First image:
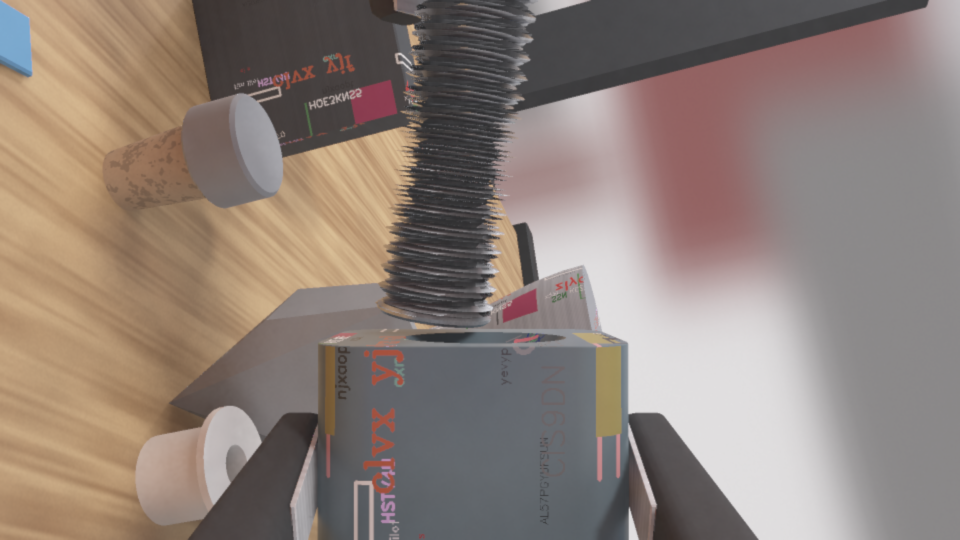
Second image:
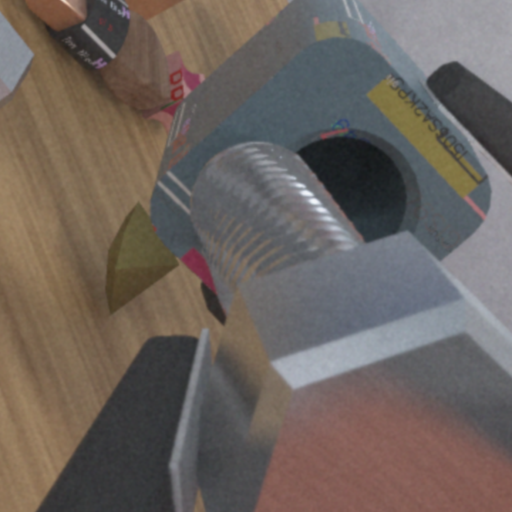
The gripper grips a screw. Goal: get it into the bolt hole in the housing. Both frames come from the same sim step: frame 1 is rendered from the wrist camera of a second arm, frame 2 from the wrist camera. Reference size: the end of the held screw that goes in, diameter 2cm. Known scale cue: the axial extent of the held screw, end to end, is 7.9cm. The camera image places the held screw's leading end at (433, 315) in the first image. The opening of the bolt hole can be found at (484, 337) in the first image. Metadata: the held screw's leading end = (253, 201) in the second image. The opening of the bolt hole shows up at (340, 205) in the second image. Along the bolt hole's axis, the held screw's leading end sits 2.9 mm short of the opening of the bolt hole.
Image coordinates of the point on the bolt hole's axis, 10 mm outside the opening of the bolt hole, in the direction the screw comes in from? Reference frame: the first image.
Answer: (484, 272)
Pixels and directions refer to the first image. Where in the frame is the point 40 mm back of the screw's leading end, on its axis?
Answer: (466, 75)
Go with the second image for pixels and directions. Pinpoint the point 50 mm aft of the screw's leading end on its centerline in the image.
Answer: (333, 347)
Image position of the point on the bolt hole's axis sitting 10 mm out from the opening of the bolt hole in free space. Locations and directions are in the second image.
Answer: (344, 229)
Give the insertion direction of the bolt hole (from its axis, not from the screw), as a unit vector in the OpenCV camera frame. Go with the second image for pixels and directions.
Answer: [-0.09, -0.29, 0.95]
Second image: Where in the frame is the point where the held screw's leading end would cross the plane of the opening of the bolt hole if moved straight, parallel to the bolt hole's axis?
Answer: (253, 194)
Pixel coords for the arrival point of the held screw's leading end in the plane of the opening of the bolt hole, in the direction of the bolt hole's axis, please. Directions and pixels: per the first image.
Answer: (433, 332)
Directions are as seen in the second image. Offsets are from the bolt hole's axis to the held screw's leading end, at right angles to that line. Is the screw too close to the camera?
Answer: Yes.
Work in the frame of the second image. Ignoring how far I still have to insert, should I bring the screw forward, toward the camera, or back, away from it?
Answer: I should bring it back.
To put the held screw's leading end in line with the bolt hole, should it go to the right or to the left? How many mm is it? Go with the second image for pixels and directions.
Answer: right, 13.2 mm
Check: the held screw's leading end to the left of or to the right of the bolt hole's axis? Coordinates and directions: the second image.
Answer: left
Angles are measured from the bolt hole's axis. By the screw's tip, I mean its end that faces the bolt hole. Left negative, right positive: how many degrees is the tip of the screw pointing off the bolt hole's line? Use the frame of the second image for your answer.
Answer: -11°
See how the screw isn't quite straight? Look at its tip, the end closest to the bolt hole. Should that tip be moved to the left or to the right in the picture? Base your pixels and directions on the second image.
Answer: Right
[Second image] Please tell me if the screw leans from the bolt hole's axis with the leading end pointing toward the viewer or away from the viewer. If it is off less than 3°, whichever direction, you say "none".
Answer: none
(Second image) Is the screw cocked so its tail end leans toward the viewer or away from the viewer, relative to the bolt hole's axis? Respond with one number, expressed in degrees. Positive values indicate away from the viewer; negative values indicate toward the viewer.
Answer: 1
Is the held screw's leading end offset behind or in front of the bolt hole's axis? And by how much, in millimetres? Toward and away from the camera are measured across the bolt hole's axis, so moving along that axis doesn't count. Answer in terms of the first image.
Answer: behind, 10.6 mm
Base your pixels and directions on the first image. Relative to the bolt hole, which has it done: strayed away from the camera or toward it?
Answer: away
